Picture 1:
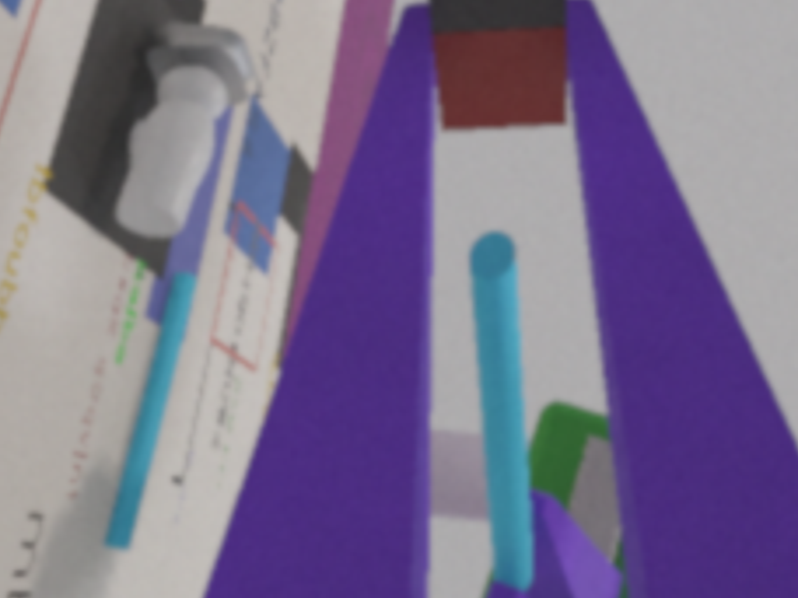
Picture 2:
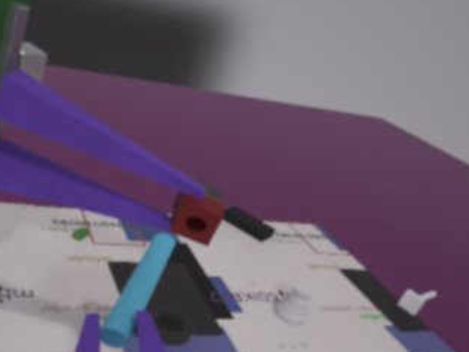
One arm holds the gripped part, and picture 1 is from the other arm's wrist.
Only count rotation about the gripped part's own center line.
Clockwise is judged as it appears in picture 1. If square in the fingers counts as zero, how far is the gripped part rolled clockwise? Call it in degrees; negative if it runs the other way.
-13.2
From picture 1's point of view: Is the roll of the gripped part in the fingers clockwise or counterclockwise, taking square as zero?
counterclockwise
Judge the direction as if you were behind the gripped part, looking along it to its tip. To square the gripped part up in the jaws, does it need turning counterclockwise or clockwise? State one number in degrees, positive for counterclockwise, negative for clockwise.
+13.2
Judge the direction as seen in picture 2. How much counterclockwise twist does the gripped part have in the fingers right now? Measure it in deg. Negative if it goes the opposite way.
-13.2
